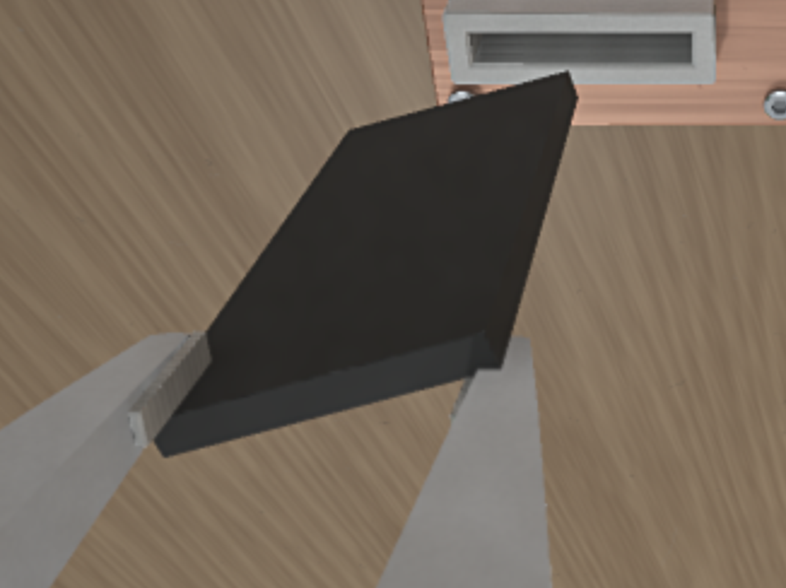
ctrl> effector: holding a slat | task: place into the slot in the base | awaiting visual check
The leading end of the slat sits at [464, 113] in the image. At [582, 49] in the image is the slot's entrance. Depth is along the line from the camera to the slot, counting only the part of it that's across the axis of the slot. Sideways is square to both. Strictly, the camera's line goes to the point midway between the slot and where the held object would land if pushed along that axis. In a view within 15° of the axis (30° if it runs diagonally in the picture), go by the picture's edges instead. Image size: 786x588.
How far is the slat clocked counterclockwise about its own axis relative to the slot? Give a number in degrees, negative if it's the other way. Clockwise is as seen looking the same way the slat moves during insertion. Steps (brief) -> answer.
Across its tip, its midline runs from [355, 142] to [573, 83]
Matched to the slot, that would run from [346, 113] to [579, 112]
So it's rolled about 16° counterclockwise
Answer: 16

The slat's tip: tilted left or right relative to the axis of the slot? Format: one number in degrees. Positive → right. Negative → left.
3

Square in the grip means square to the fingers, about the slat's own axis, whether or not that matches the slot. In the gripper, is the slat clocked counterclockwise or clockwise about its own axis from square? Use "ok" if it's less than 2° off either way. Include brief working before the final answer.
Across its tip, its midline runs from [355, 142] to [573, 83]
Square in the fingers, that would run from [346, 113] to [579, 113]
So it's rolled about 16° counterclockwise
Answer: counterclockwise

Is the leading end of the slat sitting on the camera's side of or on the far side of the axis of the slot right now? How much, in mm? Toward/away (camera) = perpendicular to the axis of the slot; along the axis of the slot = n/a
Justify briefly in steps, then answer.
Tip at [464, 113], slot at [582, 49]
Gap along the axis ≈ 18.7 mm
Pushed straight in, it lands at [482, 58]
Its miss has a component of 34.9 px away from the camera
Scale that way ≈ 4.98 px/mm
Offset = 34.9 / 4.98 = 7.0 mm
Answer: far side, 7.0 mm

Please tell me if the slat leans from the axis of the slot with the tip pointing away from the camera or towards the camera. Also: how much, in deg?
away, 9°

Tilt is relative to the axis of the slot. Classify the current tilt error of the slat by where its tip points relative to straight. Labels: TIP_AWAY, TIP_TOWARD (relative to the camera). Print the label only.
TIP_AWAY

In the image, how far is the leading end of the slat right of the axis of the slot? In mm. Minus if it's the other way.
-16.0

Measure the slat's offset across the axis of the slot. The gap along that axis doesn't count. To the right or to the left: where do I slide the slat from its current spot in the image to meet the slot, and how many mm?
To the right, 16.0 mm
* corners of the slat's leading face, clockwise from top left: [349, 129], [568, 69], [578, 97], [361, 155]
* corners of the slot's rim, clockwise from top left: [468, 33], [691, 34], [692, 65], [472, 65]
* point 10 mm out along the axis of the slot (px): [576, 77]
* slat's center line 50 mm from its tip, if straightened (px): [398, 309]
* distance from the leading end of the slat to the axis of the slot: 17.5 mm
